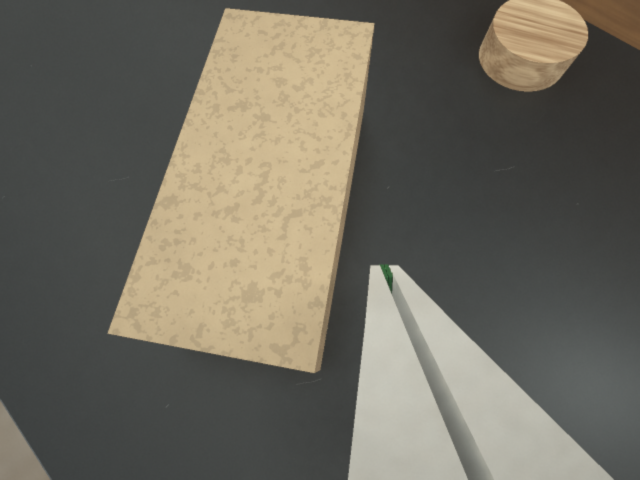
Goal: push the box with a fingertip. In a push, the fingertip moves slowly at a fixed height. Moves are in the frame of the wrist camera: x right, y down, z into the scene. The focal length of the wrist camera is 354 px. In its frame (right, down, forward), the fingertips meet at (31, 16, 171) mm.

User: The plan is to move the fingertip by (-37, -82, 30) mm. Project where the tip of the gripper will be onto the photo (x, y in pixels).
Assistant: (308, 123)

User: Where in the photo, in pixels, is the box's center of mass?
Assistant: (272, 189)

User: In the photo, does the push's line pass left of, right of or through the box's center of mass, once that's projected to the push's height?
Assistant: Right of it

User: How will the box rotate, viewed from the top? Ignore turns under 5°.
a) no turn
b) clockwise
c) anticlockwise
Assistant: c
